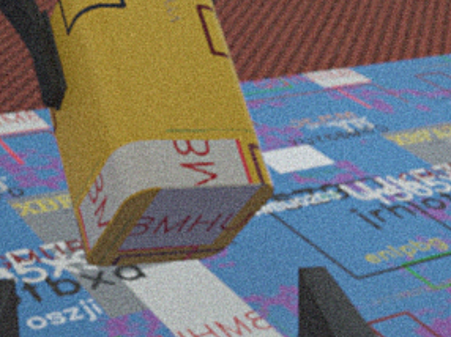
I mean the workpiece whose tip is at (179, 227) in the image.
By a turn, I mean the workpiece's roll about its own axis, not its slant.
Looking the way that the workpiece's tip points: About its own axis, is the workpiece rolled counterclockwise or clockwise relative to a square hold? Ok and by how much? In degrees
6° counterclockwise
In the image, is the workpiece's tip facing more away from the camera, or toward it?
toward
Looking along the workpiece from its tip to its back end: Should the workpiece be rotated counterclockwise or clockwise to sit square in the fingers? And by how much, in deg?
6° counterclockwise
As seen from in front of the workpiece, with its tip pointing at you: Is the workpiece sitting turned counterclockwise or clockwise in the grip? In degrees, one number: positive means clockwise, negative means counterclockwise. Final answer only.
6
